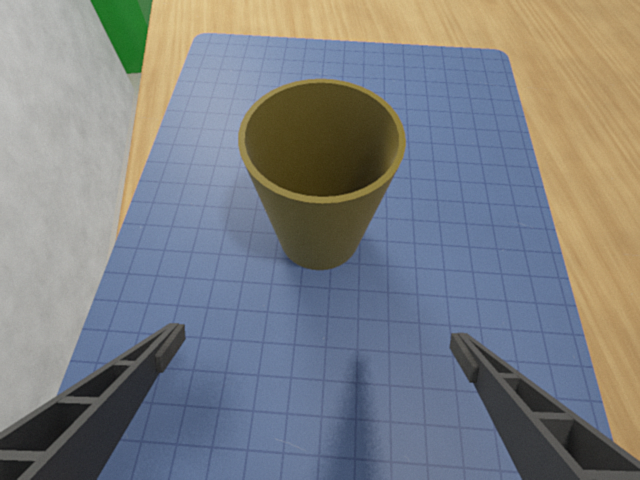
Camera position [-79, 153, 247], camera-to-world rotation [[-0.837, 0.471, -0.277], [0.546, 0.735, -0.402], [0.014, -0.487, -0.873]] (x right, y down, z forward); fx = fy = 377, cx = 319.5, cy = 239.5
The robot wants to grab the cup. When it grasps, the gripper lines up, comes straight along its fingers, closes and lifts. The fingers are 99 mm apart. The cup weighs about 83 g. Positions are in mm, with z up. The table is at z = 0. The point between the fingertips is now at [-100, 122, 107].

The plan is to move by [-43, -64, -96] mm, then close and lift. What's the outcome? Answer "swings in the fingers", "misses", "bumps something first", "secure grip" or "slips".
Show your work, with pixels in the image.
Open fingertips: [247, 259] and [389, 264]
Their height above the table: 10 mm
Way in: clear.
The fingers overlap it by 8 mm from their tips.
They meet a corner or a slope.
That's too steep for friction to hold.
Answer: slips
